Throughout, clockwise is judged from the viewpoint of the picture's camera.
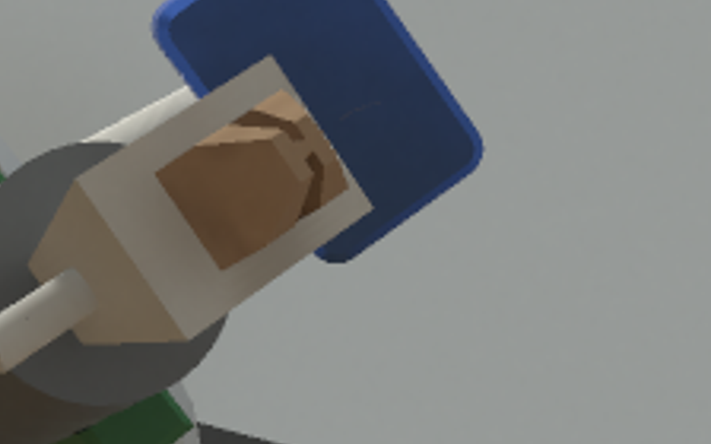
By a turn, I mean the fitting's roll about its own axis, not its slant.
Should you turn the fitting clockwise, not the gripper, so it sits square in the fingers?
No
